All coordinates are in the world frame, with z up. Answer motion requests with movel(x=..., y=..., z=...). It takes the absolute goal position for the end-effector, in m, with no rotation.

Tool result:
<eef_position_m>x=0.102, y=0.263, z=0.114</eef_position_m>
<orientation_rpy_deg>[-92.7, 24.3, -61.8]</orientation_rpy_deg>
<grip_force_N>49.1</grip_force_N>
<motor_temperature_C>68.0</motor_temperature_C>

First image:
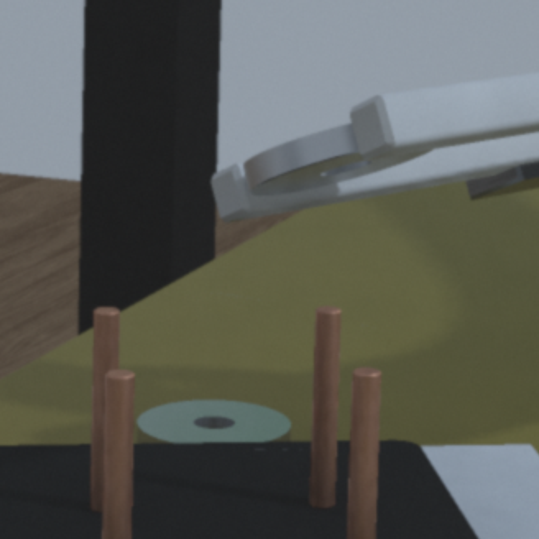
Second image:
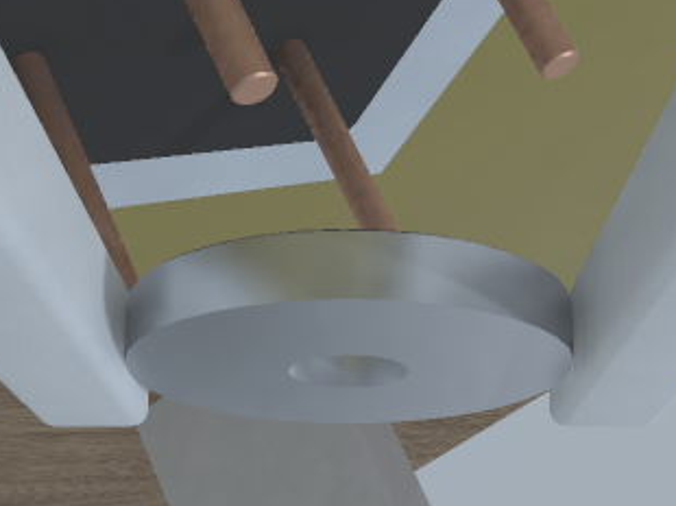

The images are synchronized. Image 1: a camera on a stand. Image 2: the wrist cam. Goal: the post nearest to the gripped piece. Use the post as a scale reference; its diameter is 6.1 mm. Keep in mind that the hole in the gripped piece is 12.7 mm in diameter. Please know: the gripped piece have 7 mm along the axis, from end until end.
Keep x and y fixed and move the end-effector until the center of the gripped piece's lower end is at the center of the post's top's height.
movel(x=0.102, y=0.263, z=0.082)
